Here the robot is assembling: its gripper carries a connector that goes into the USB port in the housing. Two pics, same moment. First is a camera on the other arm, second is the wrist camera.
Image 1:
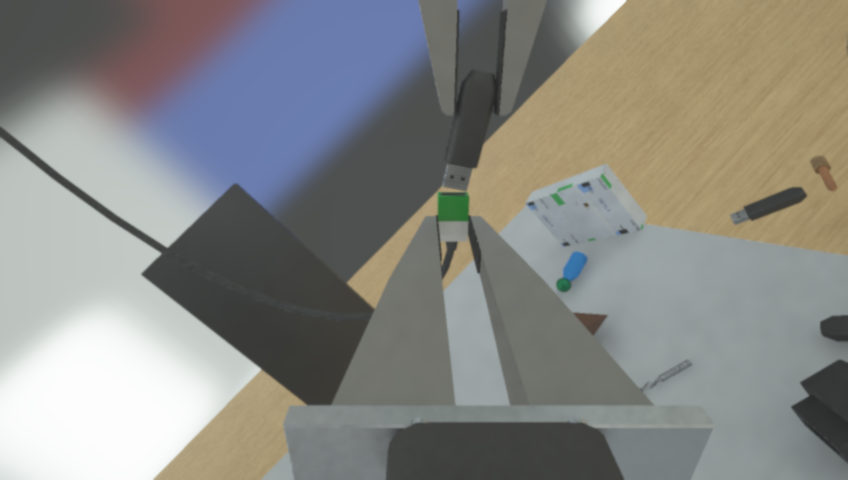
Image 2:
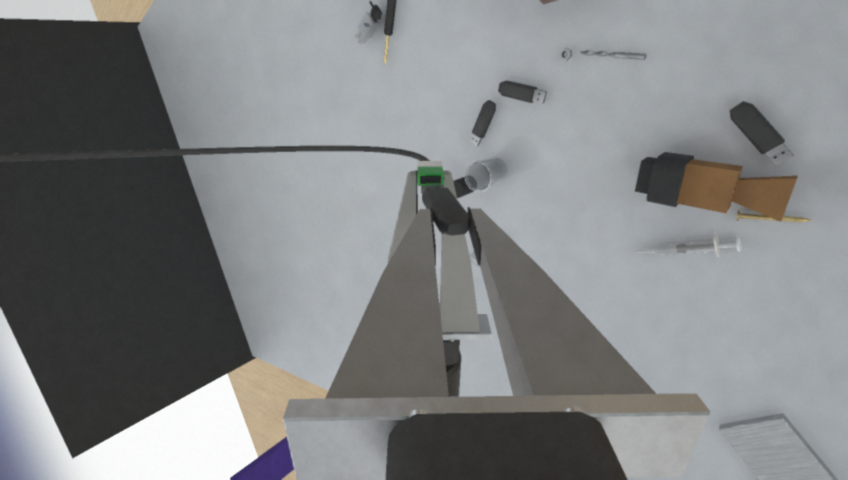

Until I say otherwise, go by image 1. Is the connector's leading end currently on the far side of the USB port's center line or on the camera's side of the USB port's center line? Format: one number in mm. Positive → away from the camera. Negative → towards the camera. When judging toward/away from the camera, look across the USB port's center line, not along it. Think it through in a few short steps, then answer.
Image 1: leading end at (454, 187), USB port at (453, 194)
Image 2: leading end at (430, 188), USB port at (430, 179)
Let g be the gap along the axis, d the offset away from image 1's camera, and s the offset to the right in image 1
s ≈ 0.3 mm
In image 1 it looks 2.9 mm out along the axis: 0.95 g + 0.3 d = 2.9
In image 2 it looks 5.0 mm out along the axis: 0.34 g - 0.92 d + 0.19 s = 5.0
Solving: g = 4.3 mm, d = -3.8 mm
Answer: -3.8
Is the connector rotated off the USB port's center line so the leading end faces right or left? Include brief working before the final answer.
Leading end at (454, 187)
50 mm back along its center line: (481, 79)
If it were straight, that would be at (458, 77)
The difference has a component of 23.2 px right
At about 2.31 px/mm, that's 23.2 / 2.31 = 10.0 mm
Its tail end leans asin(10.0 / 50) = 12° that way, so its leading end points left
Answer: Left
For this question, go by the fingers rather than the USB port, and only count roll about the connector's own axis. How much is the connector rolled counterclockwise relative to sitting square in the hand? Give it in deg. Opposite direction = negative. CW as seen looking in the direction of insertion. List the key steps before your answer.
Across its leading end, its midline runs from (442, 185) to (466, 190)
Square in the fingers, that would run from (442, 185) to (466, 190)
So it's rolled about 0°
Answer: 0
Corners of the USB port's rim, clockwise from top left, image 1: (440, 192), (465, 192), (466, 195), (441, 195)
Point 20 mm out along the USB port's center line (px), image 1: (454, 153)
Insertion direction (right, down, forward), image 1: [0.00, 0.92, 0.38]
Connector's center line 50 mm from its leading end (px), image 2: (456, 225)
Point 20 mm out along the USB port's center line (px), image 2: (432, 192)
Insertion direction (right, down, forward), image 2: [-0.01, -0.45, 0.89]
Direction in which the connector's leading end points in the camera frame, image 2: [-0.21, -0.45, 0.87]
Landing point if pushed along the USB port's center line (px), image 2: (430, 185)
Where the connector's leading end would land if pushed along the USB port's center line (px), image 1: (453, 196)
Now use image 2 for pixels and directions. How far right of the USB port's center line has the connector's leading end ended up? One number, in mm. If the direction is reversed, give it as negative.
-0.5
